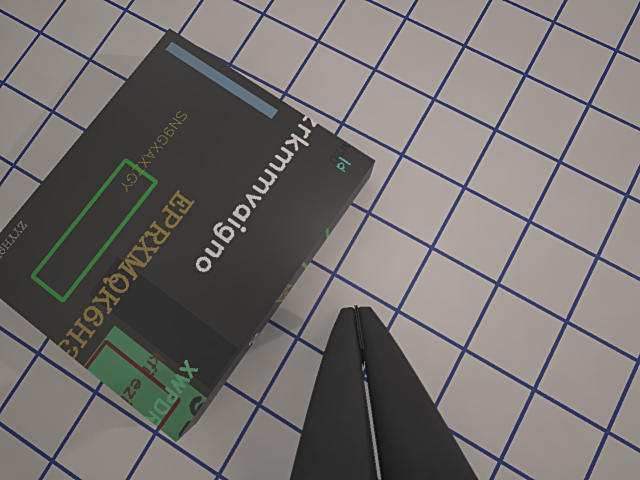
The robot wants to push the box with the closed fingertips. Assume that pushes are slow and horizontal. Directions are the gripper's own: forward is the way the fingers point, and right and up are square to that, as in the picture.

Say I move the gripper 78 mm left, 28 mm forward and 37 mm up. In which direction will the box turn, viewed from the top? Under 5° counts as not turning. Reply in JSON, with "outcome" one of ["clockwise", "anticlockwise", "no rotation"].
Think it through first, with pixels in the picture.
The push goes from (356, 313) to (185, 224).
In the picture, it goes mostly left.
The center of mass is at (183, 221). Projected to the push's height, it's at (179, 219).
The push's line passes through the center of mass.
Pushing left, through the center of mass, slides it with almost no turn.
Answer: {"outcome": "no rotation"}
